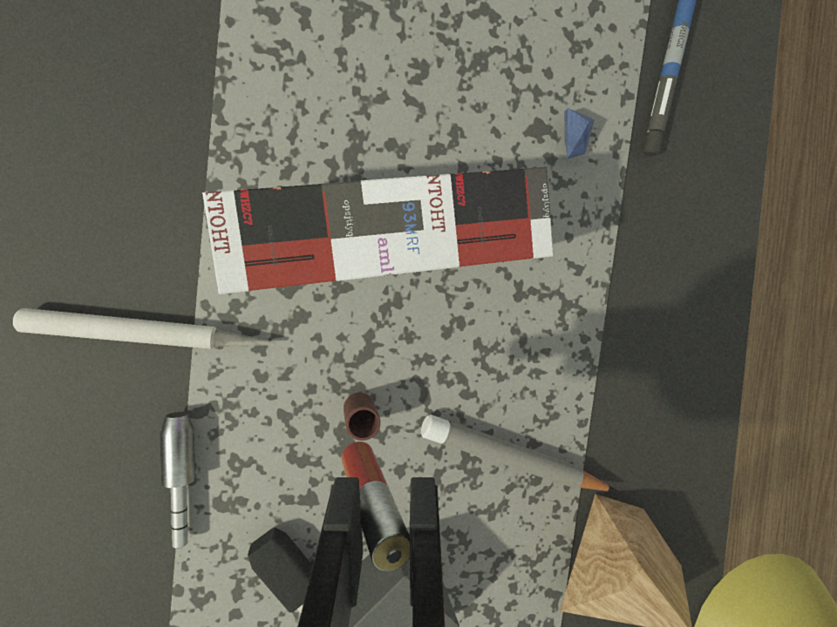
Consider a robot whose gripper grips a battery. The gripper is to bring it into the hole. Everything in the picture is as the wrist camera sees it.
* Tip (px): [357, 455]
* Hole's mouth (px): [363, 423]
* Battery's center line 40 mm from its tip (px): [388, 541]
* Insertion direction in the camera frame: [-0.20, -0.09, 0.98]
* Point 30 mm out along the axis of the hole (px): [369, 450]
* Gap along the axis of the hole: 48.4 mm
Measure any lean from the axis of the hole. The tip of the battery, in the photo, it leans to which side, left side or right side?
left
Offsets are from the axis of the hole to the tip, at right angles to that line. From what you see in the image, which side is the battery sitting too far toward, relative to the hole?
The left
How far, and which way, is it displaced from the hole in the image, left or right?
4.6 mm left
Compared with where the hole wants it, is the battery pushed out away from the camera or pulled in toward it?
Pulled in
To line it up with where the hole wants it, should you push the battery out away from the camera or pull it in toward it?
Push out
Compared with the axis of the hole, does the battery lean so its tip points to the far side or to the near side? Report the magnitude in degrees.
Near side, 11 degrees
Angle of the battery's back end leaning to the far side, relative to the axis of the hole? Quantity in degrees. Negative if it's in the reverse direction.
11
